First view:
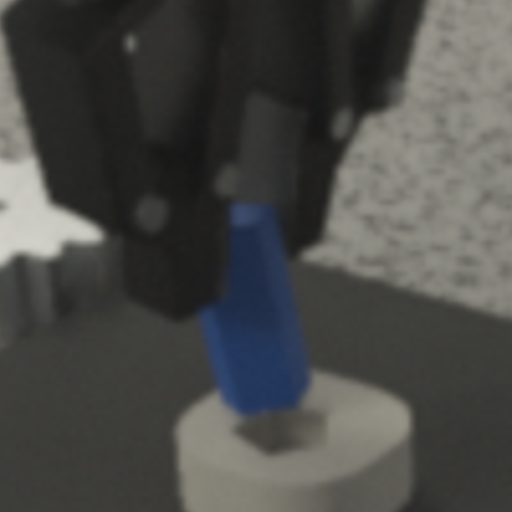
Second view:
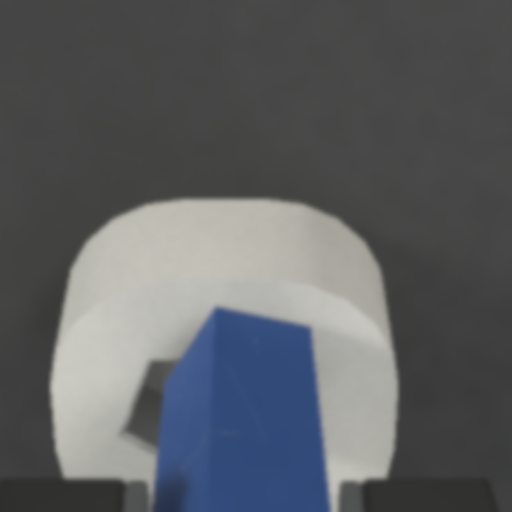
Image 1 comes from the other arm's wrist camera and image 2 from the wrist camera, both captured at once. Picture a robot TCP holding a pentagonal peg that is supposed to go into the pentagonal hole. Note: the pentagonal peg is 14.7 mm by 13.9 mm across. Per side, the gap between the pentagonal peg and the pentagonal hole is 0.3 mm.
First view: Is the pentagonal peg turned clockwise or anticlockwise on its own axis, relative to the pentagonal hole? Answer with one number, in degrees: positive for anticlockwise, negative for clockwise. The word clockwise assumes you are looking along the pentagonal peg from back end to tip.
-13
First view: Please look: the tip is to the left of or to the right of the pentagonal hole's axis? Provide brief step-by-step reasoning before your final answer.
Tip at (268, 397), pentagonal hole at (285, 429)
Gap along the axis ≈ 1.7 mm
Pushed straight in, it lands at (268, 407)
Its miss has a component of 15.4 px to the left
Scale that way ≈ 6.48 px/mm
Offset = 15.4 / 6.48 = 2.4 mm
Answer: Left
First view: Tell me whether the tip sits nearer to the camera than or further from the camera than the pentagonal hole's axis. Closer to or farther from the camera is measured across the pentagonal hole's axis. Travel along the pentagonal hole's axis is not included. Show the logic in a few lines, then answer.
The first view: tip at (268, 397), pentagonal hole at (285, 429)
The second view: tip at (247, 376), pentagonal hole at (202, 415)
Let g be the gap along the axis, d the offset away from the first view's camera, and s the offset to the right in the first view
s ≈ -2.4 mm
In the first view it looks 5.0 mm out along the axis: 0.87 g + 0.49 d = 5.0
In the second view it looks -3.5 mm out along the axis: 0.71 g - 0.46 d + 0.53 s = -3.5
Solving: g = 1.6 mm, d = 7.3 mm
Answer: Further
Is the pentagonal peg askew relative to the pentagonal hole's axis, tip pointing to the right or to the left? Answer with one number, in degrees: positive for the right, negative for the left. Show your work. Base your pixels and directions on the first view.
Tip at (268, 397)
20 mm back along its center line: (239, 276)
If it were straight, that would be at (261, 280)
The difference has a component of 22.2 px to the left
At about 6.7 px/mm, that's 22.2 / 6.7 = 3.3 mm
Its back end leans asin(3.3 / 20) = 9° that way, so its tip points to the right
Answer: 9
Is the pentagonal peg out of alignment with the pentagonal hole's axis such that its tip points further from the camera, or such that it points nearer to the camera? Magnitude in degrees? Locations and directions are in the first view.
Nearer, 8°
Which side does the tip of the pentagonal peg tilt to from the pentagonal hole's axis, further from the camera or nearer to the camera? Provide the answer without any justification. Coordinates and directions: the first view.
Nearer
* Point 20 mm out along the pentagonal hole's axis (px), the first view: (279, 311)
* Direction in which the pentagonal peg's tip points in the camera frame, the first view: [0.14, 0.88, 0.46]
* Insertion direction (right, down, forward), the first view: [-0.04, 0.83, 0.55]
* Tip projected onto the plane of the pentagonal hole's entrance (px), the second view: (247, 363)
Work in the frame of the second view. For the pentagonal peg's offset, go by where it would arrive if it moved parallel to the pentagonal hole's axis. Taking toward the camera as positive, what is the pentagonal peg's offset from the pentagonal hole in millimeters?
6.5 mm
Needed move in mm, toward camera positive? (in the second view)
-6.5 mm
